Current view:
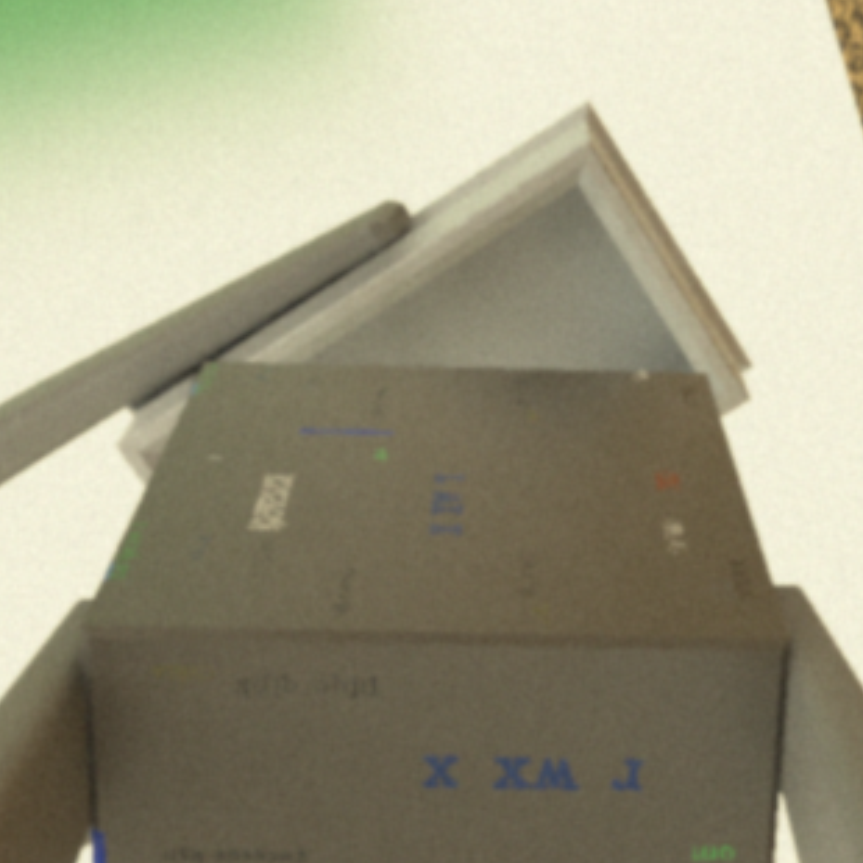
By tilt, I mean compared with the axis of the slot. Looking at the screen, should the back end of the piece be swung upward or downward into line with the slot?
upward
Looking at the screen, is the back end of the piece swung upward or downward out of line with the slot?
downward
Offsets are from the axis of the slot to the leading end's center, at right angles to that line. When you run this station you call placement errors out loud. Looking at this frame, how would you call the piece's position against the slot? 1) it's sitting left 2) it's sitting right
2
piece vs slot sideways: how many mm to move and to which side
3.7 mm, left
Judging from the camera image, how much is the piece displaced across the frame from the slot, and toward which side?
3.7 mm toward the right
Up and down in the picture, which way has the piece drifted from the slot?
Up
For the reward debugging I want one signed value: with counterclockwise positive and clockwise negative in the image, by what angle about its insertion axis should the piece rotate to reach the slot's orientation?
34°
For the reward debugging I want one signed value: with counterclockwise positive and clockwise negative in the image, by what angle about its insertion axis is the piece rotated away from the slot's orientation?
-34°
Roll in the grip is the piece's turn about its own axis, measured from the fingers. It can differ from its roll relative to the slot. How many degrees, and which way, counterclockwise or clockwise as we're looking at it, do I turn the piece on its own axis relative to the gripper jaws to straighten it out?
2 degrees counterclockwise
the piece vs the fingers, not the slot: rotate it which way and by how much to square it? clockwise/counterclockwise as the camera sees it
counterclockwise, 2°
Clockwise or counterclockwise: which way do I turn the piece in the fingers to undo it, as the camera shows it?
counterclockwise
